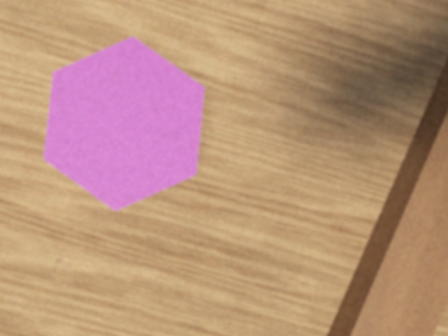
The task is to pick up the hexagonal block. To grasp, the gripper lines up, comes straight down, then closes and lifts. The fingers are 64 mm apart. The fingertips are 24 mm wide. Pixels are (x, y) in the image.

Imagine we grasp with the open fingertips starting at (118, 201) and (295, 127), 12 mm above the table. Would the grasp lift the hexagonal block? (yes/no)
no
